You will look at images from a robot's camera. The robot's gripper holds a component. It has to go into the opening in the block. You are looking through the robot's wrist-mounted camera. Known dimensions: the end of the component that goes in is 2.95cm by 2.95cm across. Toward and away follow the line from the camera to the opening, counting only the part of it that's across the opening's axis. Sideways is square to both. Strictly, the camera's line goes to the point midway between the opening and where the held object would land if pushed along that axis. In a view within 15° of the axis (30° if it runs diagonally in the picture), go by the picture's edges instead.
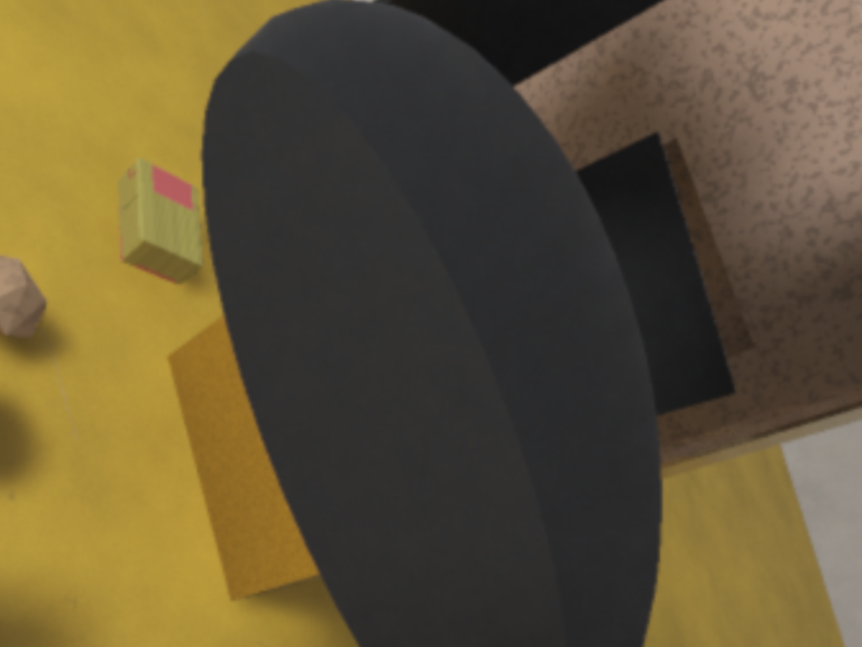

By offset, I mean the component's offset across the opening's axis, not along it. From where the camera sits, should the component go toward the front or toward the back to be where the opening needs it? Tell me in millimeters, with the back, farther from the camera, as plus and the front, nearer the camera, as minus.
+4.1 mm
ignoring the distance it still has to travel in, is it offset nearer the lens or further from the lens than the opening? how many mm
nearer the lens, 4.1 mm
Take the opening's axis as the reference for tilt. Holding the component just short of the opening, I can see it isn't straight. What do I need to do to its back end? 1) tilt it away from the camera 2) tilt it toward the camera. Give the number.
1
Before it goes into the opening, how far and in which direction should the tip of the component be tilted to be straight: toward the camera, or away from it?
19° toward the camera
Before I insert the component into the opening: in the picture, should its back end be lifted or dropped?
Lifted
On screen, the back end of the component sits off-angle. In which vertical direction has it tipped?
Down
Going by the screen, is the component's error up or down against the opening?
The error is down on the screen.
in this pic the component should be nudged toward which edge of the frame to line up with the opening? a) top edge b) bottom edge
a
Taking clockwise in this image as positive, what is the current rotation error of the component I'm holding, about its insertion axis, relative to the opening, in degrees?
+5°
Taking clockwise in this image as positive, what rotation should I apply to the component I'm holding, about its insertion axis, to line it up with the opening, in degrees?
-5°
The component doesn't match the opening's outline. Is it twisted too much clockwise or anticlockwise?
clockwise
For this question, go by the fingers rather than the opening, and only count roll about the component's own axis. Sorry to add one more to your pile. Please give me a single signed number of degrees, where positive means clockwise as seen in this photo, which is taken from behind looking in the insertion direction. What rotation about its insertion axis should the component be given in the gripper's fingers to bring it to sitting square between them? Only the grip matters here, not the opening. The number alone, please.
8
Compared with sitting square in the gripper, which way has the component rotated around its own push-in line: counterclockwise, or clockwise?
It has rotated counterclockwise, by 8 degrees.
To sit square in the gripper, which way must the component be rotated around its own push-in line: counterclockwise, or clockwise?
It must be rotated clockwise, by 8 degrees.
